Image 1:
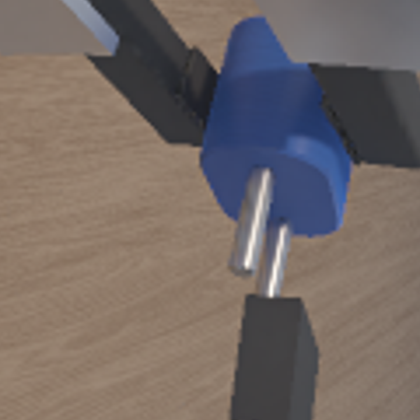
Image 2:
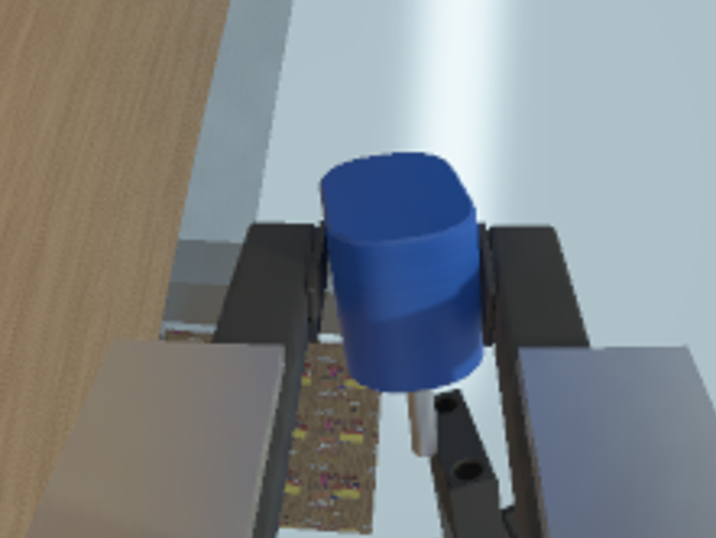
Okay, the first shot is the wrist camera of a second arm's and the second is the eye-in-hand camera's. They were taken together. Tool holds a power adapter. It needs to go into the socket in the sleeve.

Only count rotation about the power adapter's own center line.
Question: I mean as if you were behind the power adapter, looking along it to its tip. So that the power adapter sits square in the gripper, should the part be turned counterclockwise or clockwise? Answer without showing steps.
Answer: clockwise
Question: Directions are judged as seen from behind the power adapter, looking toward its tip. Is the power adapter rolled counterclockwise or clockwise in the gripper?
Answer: counterclockwise
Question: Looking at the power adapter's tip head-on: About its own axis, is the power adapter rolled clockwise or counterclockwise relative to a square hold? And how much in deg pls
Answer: clockwise, 9.2°
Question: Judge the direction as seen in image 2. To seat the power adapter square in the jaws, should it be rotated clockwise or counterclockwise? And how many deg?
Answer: clockwise, 9.2°
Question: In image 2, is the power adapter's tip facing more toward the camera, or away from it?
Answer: away
